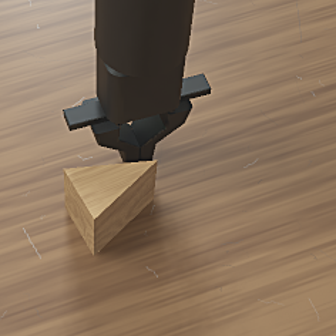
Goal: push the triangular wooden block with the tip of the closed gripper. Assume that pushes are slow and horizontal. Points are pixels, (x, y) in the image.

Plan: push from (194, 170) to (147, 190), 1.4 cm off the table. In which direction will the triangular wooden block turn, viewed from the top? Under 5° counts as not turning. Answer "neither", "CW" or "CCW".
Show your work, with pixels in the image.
In the image, it goes mostly left.
The center of mass is at (104, 202). Projected to the push's height, it's at (104, 208).
The push's line passes through the center of mass.
Pushing left, through the center of mass, slides it with almost no turn.
Answer: neither
